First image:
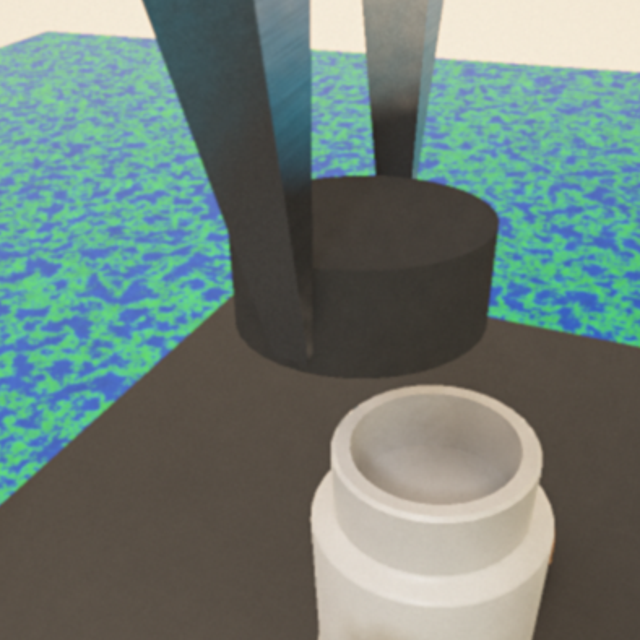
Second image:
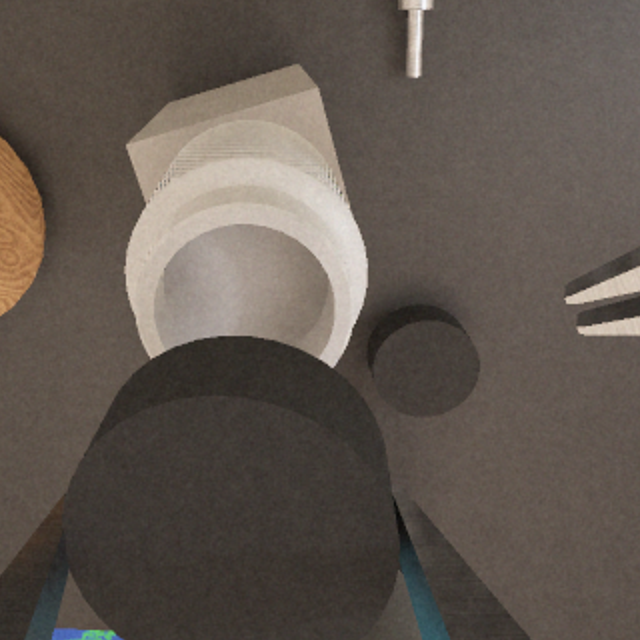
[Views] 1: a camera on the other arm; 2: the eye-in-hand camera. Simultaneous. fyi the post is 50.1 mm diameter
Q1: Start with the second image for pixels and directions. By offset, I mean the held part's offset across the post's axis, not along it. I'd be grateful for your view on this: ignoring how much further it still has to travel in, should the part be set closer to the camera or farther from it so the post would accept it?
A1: closer
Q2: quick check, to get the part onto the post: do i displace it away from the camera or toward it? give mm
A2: toward the camera, 18.9 mm
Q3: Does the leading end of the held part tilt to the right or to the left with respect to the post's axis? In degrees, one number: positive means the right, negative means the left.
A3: 5
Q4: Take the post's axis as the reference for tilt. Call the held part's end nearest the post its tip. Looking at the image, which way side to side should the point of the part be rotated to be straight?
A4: Left
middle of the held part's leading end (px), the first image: x=360, y=314
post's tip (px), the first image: x=435, y=444
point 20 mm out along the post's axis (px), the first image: x=439, y=376
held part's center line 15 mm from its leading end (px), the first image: x=361, y=250
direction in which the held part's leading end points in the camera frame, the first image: [0.02, 0.81, 0.58]
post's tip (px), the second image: x=244, y=311
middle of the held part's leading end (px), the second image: x=241, y=467
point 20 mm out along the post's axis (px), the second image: x=242, y=349
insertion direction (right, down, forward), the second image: [0.02, -0.29, 0.96]
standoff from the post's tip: 32.0 mm
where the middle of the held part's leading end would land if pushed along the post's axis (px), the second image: x=244, y=387
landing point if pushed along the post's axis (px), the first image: x=361, y=426
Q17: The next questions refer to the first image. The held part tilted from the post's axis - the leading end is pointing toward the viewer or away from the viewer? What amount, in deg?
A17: 4° toward
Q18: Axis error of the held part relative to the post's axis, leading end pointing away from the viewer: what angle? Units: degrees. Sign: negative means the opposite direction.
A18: -4
